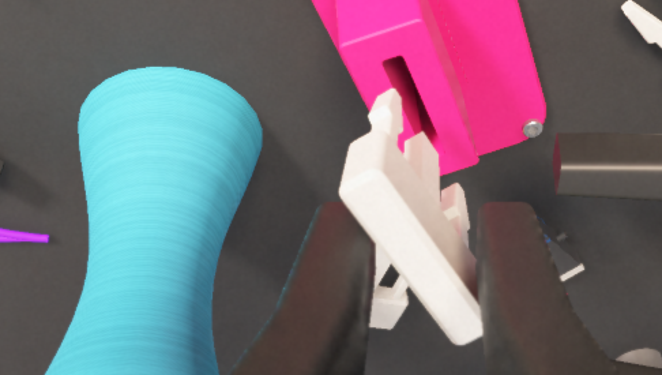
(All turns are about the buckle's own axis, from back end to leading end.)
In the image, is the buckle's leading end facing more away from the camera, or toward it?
Away
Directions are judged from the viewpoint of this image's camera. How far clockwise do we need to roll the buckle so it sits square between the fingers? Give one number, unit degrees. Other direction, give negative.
+32
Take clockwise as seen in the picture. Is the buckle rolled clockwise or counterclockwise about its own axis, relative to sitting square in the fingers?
Counterclockwise
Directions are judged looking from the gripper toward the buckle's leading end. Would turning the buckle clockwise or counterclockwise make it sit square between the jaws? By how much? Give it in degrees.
Clockwise, 32°
